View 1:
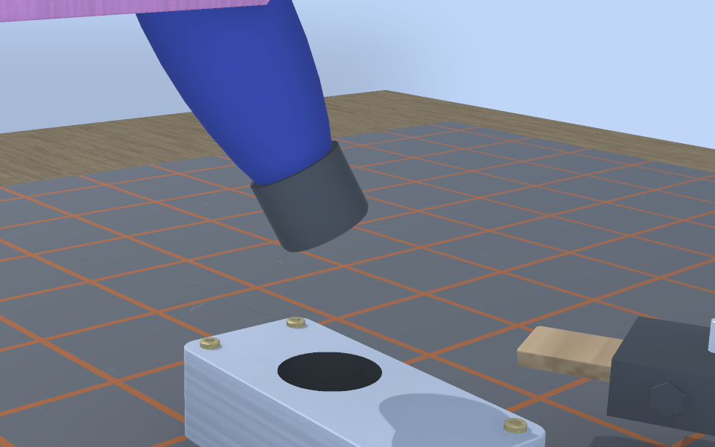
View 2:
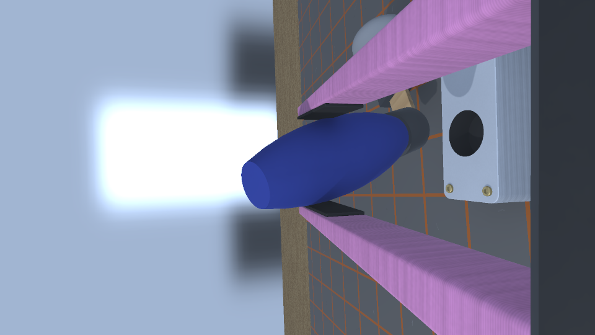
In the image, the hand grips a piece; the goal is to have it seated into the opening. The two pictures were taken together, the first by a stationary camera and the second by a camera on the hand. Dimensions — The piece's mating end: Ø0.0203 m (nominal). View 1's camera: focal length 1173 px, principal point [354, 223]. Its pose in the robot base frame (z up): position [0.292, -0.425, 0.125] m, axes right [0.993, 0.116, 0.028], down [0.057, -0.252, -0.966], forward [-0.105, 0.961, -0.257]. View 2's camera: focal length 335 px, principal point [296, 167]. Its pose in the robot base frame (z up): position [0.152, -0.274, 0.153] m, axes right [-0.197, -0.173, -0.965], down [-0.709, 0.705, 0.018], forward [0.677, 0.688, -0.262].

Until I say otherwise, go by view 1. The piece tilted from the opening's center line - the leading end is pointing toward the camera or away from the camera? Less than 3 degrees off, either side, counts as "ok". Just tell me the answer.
ok
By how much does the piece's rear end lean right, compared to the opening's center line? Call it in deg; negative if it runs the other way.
-27
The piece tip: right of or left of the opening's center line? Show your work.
Leading end at [326, 228], opening at [329, 370]
Gap along the axis ≈ 33.4 mm
Pushed straight in, it lands at [323, 376]
Its miss has a component of 6.1 px left
Scale that way ≈ 4.56 px/mm
Offset = 6.1 / 4.56 = 1.3 mm
=> left
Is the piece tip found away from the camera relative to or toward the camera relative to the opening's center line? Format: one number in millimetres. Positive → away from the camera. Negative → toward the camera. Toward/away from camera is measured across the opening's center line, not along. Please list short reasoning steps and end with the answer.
View 1: leading end at [326, 228], opening at [329, 370]
View 2: leading end at [410, 128], opening at [465, 133]
Let g be the gap along the axis, d the offset away from view 1's camera, and s the offset to the right in view 1
s ≈ -1.3 mm
In view 1 it looks 29.8 mm out along the axis: 0.93 g + 0.38 d = 29.8
In view 2 it looks -1.9 mm across the axis (down is positive): 0.85 d - 0.52 s = -1.9
Solving: g = 33.3 mm, d = -3.0 mm
=> -3.0
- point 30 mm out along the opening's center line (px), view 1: [332, 240]
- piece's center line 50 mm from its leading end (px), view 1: [216, 12]
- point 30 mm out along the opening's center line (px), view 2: [412, 132]
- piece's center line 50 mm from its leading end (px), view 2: [337, 155]
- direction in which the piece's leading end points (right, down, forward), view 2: [0.75, -0.27, 0.60]
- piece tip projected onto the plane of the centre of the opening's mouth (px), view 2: [469, 129]
